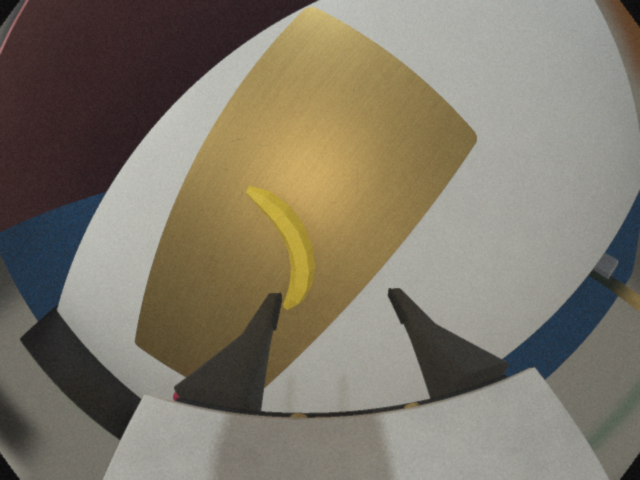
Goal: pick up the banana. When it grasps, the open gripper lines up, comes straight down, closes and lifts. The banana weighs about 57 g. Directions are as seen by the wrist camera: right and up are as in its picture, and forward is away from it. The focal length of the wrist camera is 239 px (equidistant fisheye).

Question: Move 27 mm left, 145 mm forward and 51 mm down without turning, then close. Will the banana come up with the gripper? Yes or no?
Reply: No

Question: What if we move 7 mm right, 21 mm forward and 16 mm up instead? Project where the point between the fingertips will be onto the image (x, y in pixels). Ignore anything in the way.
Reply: (344, 264)

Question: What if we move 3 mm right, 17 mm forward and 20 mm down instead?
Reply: (338, 317)
